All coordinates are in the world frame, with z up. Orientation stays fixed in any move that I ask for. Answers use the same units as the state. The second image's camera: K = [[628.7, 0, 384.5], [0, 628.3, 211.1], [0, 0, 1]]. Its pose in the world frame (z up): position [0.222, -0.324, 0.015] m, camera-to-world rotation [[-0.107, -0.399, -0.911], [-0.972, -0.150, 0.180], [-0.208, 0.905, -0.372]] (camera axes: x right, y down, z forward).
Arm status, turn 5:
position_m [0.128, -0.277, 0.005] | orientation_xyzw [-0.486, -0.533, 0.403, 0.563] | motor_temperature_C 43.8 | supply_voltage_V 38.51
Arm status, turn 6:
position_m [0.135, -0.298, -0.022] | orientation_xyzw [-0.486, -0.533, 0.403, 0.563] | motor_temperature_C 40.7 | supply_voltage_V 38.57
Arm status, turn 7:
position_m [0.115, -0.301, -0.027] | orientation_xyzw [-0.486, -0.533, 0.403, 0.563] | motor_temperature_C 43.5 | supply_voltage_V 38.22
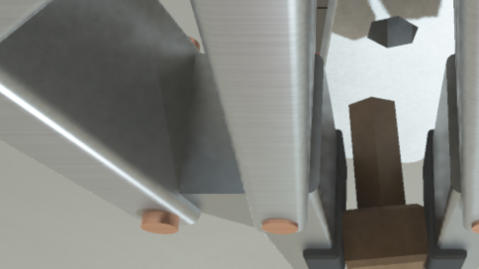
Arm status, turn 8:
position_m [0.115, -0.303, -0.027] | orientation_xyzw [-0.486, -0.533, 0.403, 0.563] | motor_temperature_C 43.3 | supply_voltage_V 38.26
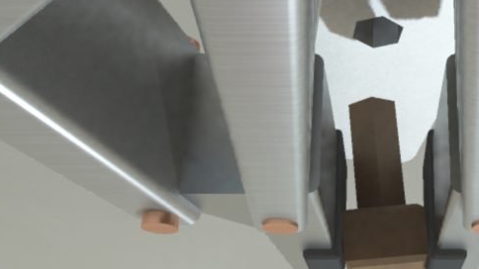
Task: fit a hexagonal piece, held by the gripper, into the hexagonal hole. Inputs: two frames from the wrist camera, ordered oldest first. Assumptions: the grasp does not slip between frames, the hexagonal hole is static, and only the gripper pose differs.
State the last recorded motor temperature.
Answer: 43.3 C

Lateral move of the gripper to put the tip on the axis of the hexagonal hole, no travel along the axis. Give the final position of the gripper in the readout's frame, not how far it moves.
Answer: [0.120, -0.305, -0.027]

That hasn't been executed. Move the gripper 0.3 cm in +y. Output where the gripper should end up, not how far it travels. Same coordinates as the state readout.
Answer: [0.115, -0.300, -0.027]

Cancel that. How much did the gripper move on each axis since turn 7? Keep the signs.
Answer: [0.000, -0.002, 0.000]
